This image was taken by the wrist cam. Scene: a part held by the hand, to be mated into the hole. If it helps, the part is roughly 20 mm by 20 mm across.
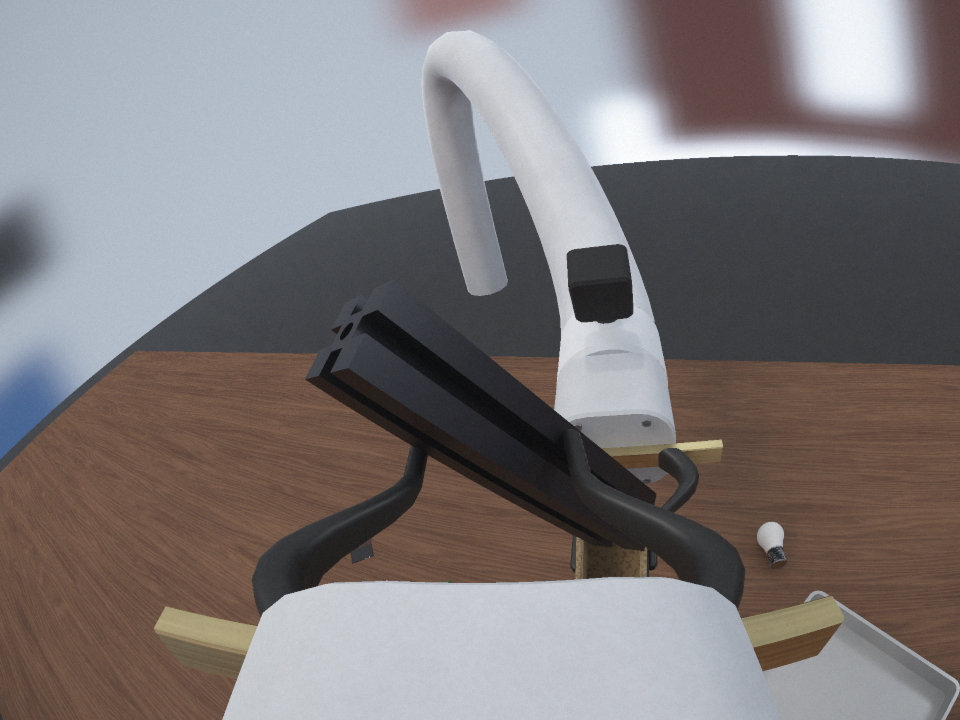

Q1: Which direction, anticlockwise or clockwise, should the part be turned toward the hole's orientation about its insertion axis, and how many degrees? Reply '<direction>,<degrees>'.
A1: anticlockwise,12
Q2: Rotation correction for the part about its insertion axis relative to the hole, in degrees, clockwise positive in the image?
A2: -12
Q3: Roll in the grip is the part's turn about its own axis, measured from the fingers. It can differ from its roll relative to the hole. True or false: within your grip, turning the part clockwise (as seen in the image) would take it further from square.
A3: True
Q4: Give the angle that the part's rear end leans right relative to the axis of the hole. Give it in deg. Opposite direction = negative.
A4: -25
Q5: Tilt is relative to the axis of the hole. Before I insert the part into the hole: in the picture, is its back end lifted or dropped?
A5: Lifted
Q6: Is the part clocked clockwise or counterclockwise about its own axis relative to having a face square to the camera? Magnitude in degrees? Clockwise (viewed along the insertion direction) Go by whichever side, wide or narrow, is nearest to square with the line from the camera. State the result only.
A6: counterclockwise, 24 deg
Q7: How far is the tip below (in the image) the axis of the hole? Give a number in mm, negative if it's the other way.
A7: -11.9
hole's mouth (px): (611, 558)
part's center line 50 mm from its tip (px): (539, 464)
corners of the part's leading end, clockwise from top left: (607, 492), (656, 493), (644, 551), (593, 545)
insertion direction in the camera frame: [0.28, 0.44, 0.85]
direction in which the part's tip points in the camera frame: [0.66, 0.53, 0.54]
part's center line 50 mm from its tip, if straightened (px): (622, 493)
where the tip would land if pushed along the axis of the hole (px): (625, 525)
